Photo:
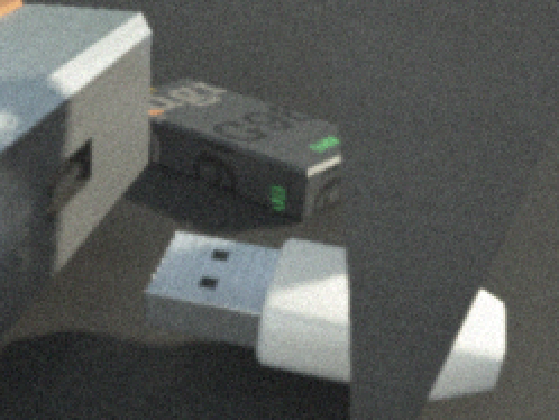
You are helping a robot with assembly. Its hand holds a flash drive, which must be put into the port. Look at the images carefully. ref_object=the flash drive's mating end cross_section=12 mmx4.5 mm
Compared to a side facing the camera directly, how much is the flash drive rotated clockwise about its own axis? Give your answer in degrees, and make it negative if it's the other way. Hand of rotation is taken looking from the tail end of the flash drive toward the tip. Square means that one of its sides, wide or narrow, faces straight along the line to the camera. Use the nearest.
-36
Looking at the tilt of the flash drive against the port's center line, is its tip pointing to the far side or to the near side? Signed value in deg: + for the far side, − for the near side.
-1
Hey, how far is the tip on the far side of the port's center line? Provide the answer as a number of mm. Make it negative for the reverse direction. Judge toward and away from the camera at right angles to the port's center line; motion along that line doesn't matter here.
4.9
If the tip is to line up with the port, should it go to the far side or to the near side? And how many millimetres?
4.9 mm to the near side
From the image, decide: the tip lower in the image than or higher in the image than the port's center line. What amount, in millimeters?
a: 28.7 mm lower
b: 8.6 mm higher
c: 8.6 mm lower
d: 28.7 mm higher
c
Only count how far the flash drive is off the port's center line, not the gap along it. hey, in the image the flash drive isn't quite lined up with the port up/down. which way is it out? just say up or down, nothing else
down
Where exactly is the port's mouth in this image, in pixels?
(70, 178)
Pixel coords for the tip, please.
(160, 276)
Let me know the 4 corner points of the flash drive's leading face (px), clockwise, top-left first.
(176, 230), (175, 264), (144, 326), (144, 290)
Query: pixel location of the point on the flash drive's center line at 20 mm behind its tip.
(347, 313)
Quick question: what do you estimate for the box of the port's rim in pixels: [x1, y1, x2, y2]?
[46, 135, 91, 225]
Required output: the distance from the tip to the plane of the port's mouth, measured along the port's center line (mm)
10.0
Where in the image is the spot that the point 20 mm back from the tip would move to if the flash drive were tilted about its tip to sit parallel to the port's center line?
(347, 313)
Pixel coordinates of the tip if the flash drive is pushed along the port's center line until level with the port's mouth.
(72, 260)
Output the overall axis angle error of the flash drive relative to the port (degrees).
1
